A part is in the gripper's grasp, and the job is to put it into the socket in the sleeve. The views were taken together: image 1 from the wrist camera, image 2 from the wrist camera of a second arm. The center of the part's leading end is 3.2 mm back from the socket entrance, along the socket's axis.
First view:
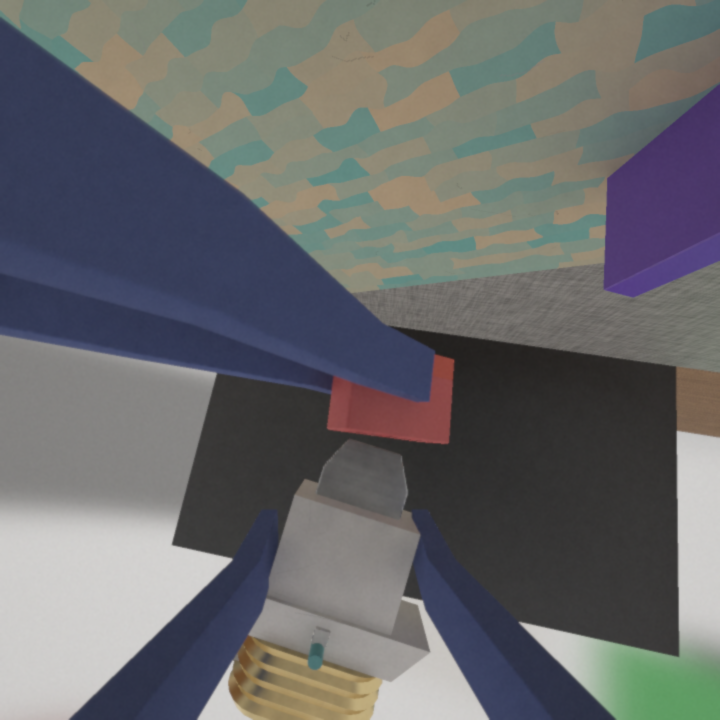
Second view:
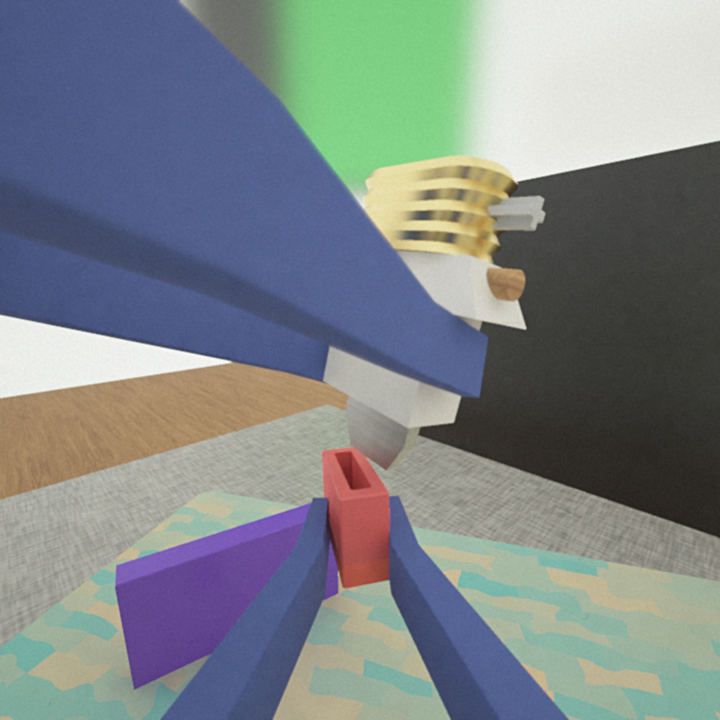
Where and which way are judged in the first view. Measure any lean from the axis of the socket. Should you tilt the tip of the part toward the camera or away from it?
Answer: away
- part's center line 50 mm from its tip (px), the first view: [322, 620]
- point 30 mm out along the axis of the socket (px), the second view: [347, 362]
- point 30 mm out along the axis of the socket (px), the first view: [377, 554]

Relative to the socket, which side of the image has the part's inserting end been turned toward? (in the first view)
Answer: Right
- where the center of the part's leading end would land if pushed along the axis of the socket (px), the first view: [375, 435]
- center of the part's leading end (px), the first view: [374, 447]

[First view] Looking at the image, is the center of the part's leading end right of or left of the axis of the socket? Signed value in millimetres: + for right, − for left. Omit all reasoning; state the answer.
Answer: -4

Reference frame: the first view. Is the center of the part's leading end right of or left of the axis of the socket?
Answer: left

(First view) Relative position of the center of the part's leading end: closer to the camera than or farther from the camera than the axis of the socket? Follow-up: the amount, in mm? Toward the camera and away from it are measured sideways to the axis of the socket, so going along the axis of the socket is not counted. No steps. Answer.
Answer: farther, 4 mm

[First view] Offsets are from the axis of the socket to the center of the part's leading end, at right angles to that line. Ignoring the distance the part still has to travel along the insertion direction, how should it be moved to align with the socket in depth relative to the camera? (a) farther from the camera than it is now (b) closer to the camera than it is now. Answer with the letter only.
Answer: b

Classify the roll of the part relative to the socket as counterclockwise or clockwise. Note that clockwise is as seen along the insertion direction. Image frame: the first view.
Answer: counterclockwise
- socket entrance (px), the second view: [350, 468]
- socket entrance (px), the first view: [388, 436]

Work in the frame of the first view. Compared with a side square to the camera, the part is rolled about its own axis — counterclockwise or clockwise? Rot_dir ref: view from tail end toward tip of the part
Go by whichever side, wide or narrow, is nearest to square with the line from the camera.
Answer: clockwise
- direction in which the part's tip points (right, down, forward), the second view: [-0.20, 0.96, 0.22]
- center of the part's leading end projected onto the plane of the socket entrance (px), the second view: [371, 466]
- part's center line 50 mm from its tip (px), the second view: [412, 276]
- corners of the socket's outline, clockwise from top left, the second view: [333, 452], [351, 450], [372, 487], [350, 490]
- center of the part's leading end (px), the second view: [370, 456]

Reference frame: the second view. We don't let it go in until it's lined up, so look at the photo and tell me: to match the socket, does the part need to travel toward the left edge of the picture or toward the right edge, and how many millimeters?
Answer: Toward the left edge, 6 mm
